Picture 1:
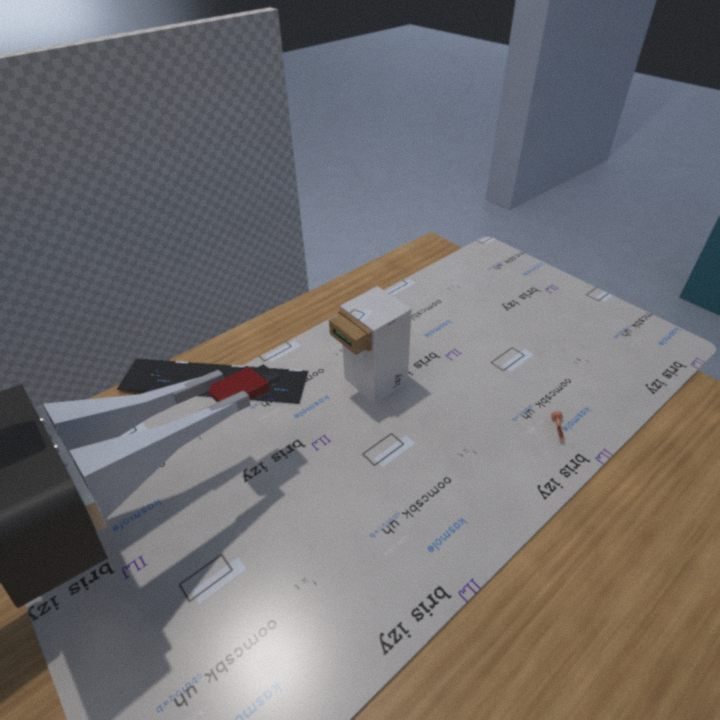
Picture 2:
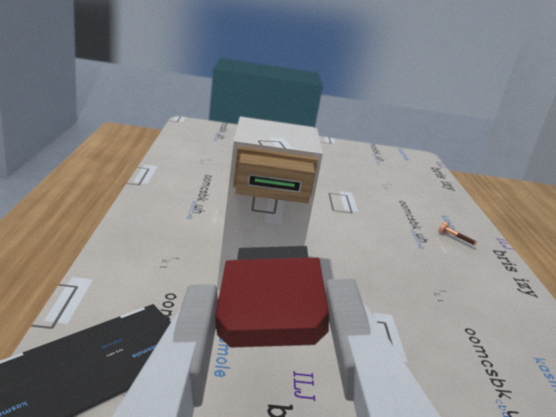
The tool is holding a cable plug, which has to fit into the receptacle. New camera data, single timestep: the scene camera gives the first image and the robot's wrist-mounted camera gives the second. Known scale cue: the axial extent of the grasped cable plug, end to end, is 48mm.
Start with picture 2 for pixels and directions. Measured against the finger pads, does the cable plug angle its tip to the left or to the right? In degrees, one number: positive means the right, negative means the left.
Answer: 0.8
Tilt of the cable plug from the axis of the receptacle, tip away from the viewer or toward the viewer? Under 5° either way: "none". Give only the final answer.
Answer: none
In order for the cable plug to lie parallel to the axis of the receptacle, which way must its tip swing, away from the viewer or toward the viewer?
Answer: Toward
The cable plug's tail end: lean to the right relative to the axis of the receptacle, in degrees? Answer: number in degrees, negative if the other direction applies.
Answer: 0.2
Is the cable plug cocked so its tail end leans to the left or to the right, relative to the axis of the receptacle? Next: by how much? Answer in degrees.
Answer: Right, 0.2°
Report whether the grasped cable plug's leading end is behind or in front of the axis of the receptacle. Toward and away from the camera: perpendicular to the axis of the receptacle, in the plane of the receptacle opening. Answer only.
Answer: In front
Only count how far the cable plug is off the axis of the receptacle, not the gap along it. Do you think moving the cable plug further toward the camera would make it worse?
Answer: Yes
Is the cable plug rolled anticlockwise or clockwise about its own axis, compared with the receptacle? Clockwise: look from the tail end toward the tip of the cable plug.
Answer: Anticlockwise
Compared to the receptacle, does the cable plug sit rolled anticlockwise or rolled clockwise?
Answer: Anticlockwise
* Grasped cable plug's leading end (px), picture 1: (271, 371)
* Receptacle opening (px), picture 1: (342, 337)
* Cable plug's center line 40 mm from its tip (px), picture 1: (225, 394)
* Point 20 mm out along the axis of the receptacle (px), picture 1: (323, 348)
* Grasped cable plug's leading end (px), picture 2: (273, 252)
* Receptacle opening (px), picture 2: (274, 183)
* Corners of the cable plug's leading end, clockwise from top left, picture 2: (238, 247), (307, 245), (307, 256), (239, 258)
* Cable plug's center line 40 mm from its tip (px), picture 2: (272, 320)
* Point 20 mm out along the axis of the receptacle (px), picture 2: (274, 201)
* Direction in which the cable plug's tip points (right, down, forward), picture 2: [0.00, -0.38, 0.92]
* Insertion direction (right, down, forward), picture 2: [0.00, -0.44, 0.90]
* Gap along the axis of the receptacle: 68.3 mm
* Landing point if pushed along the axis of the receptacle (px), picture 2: (274, 175)
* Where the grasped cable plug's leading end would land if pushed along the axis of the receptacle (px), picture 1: (341, 333)
